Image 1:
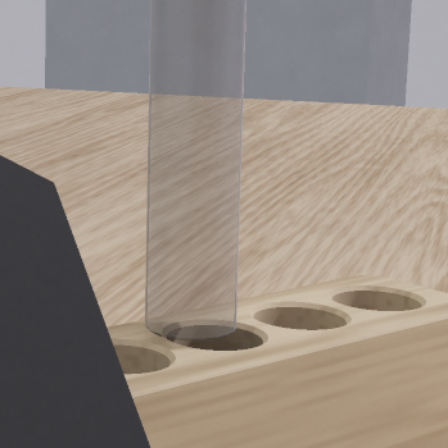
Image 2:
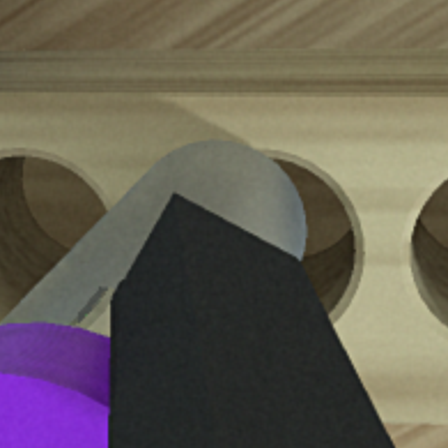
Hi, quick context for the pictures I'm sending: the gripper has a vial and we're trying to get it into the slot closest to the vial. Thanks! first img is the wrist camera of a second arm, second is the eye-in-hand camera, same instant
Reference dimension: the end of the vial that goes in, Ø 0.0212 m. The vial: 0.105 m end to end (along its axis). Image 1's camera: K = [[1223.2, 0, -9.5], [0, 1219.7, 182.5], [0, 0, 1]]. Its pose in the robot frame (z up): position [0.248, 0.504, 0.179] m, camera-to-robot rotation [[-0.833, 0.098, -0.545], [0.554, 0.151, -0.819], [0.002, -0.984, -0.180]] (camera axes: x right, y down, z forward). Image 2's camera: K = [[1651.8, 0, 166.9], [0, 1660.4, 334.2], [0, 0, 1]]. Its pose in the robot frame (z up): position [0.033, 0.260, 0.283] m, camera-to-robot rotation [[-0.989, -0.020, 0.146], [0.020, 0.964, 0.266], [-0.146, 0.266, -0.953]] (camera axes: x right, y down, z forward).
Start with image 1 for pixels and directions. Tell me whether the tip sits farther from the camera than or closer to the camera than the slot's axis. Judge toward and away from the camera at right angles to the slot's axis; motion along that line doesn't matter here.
closer

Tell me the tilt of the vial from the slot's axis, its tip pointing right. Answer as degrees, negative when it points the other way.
0.4
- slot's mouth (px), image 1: (214, 334)
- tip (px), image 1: (190, 329)
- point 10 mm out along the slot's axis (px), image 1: (216, 293)
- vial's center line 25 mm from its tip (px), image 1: (192, 225)
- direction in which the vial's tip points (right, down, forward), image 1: [0.00, 0.98, 0.17]
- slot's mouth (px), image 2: (260, 252)
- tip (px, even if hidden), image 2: (217, 228)
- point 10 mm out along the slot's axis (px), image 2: (252, 271)
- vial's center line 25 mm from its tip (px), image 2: (188, 275)
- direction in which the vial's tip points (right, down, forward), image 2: [0.15, -0.26, 0.96]
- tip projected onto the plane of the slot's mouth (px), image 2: (218, 226)
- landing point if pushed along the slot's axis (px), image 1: (189, 334)

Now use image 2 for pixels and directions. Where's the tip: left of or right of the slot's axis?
left

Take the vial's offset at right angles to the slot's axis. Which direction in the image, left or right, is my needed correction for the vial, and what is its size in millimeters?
Right, 5.0 mm

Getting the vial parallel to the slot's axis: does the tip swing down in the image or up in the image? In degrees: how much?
0.5 degrees up

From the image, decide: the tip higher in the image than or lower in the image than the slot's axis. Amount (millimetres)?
3.0 mm higher

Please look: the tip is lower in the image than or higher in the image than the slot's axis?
higher
